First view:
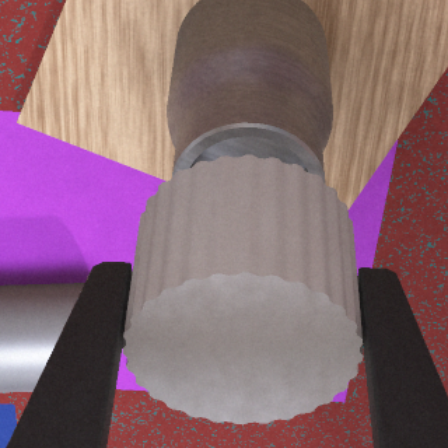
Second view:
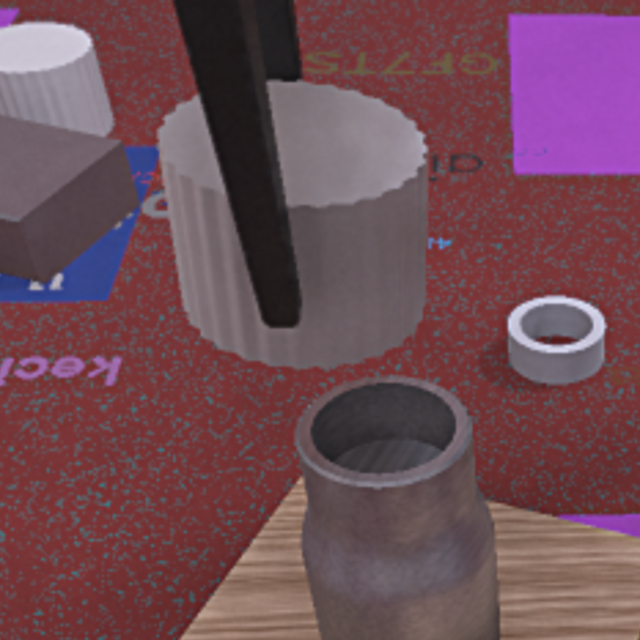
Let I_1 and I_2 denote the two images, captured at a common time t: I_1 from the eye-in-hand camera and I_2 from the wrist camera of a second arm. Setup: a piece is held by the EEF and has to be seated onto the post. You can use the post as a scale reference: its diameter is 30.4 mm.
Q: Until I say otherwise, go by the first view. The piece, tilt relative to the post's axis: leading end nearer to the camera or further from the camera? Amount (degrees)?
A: Nearer, 5 degrees
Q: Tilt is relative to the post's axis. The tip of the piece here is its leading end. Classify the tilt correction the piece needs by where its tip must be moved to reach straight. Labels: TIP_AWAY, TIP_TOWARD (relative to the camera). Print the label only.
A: TIP_AWAY
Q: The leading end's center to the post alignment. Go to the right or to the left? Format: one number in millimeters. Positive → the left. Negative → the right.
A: -0.2
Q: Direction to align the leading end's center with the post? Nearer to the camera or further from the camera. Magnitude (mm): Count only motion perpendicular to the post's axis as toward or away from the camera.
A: Further, 9.1 mm
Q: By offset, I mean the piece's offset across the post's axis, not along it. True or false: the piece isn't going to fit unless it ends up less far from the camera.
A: False
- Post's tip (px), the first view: (248, 189)
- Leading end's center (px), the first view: (246, 236)
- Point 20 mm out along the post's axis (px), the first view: (246, 255)
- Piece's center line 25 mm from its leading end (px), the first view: (243, 352)
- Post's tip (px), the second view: (384, 426)
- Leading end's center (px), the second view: (306, 298)
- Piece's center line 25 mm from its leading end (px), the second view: (295, 142)
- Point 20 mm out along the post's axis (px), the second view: (370, 327)
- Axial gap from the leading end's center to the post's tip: 25.8 mm
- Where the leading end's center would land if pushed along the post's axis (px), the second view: (330, 429)
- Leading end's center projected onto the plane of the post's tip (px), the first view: (248, 150)
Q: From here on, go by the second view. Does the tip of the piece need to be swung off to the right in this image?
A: Yes.
